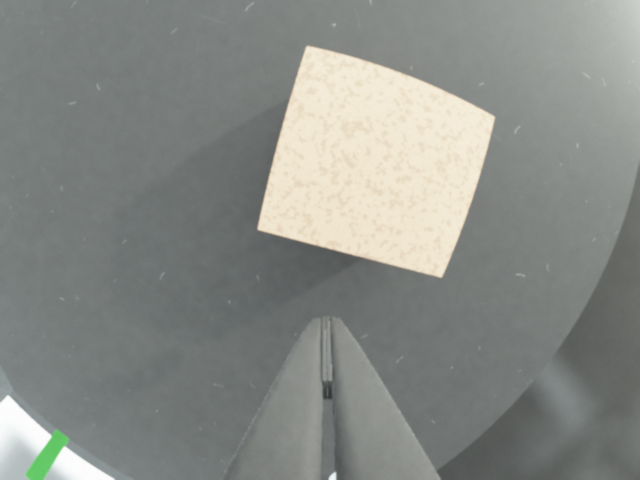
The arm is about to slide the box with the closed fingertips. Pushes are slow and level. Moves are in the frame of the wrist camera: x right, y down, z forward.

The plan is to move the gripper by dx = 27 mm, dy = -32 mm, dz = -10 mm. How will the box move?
It slides, and turns counterclockwise by about 15° (seen from above).
